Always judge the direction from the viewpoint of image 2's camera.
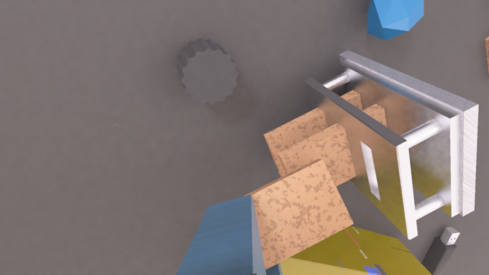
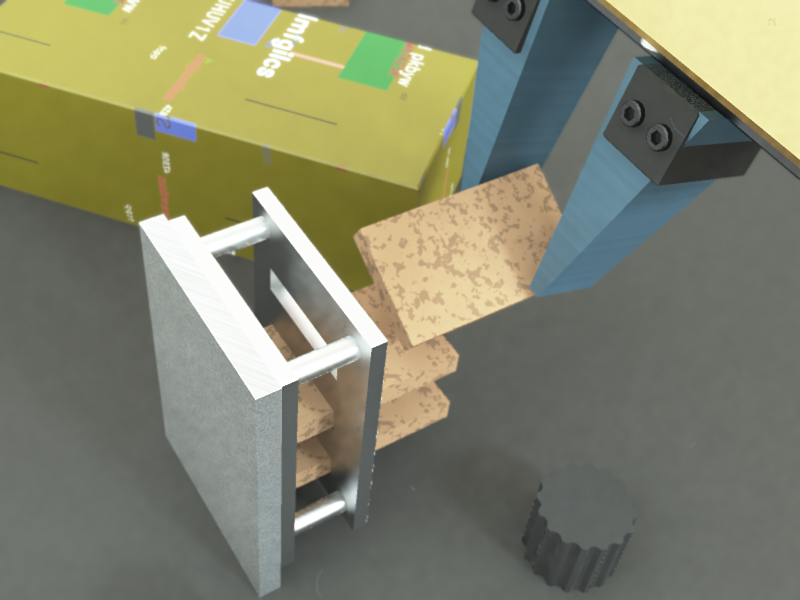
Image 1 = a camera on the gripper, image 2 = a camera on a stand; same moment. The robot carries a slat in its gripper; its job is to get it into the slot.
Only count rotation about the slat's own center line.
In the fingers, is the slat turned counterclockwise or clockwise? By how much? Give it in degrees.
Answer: Clockwise, 31°
